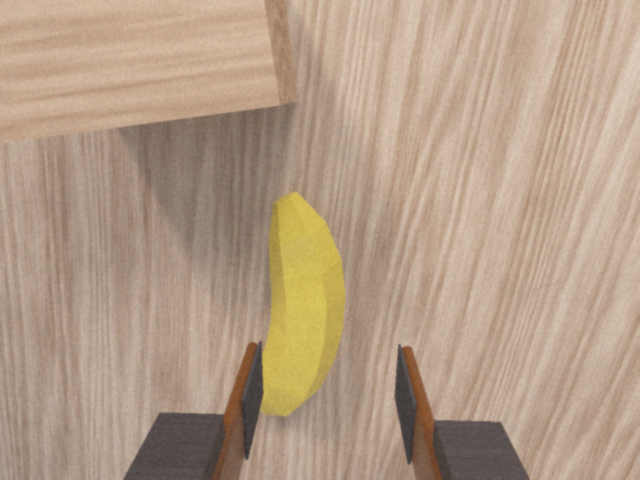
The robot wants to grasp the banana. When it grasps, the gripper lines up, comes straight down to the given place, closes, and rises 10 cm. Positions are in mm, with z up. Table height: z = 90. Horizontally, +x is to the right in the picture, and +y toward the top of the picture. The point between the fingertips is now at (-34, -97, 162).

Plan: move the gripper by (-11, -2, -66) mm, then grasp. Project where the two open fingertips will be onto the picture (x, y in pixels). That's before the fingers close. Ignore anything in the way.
(260, 282) and (350, 284)

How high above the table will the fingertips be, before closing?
6 mm

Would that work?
Yes

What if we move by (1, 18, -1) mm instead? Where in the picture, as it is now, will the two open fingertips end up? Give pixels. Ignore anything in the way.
(266, 313) and (403, 316)

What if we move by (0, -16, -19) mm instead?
(271, 375) and (385, 378)

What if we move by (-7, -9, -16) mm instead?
(250, 362) and (368, 365)

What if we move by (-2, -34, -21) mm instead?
(268, 413) and (376, 415)

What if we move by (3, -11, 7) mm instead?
(271, 413) and (408, 417)

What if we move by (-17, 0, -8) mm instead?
(212, 352) and (337, 355)

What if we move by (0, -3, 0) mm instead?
(263, 377) and (395, 380)
